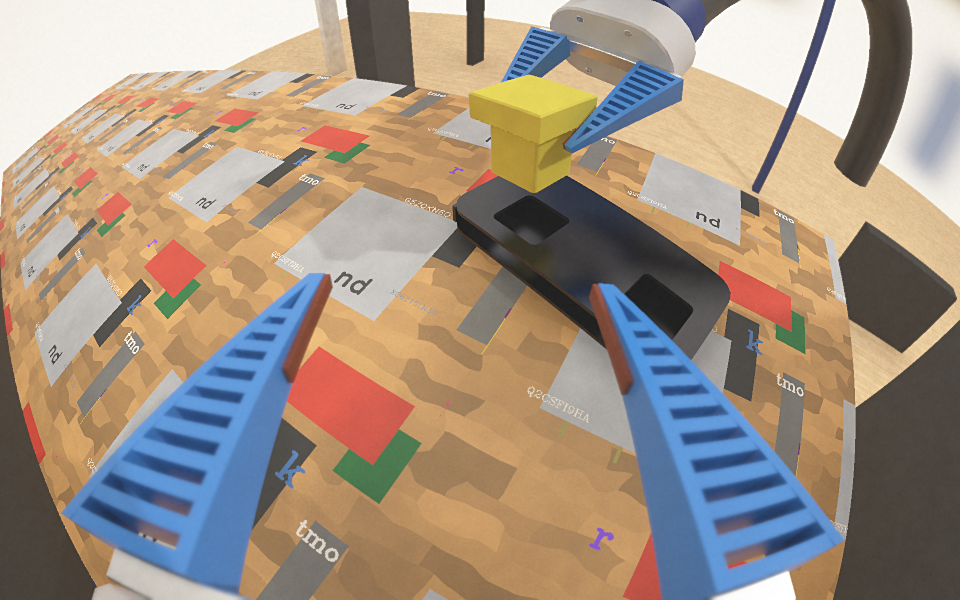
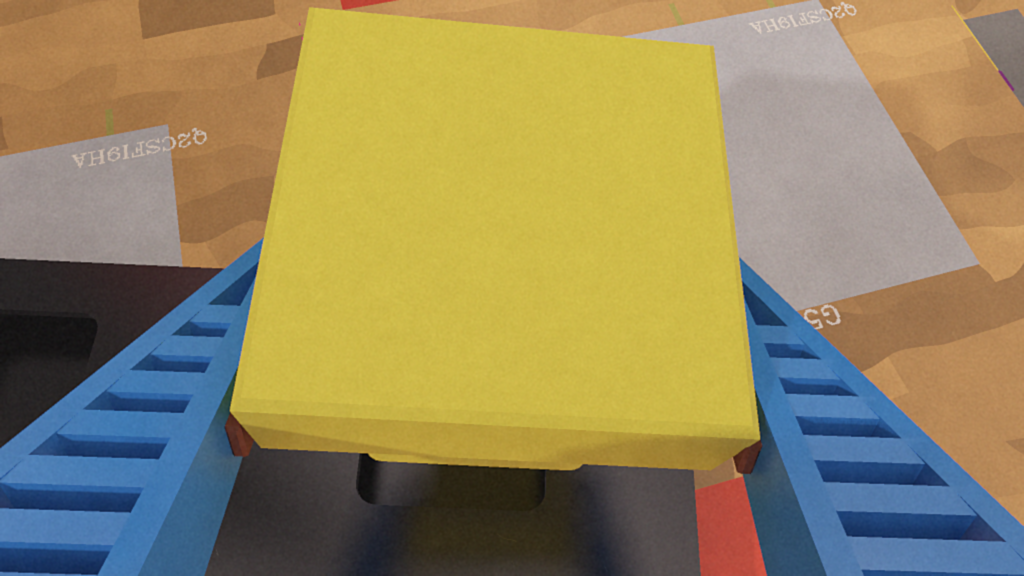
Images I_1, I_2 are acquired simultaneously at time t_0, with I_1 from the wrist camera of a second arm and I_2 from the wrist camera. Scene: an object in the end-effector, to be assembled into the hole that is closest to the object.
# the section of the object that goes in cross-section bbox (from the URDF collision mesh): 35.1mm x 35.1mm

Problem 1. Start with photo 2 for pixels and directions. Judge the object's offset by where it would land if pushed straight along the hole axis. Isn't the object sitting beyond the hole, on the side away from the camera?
No
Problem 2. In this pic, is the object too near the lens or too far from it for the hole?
Too near
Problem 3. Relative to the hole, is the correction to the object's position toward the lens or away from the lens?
Away from the lens
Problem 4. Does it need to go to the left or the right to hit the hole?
left
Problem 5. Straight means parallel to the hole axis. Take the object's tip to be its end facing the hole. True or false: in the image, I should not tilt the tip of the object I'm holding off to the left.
True
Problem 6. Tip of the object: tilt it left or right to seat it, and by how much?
Right by 4°
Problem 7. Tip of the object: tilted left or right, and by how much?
Left by 4°
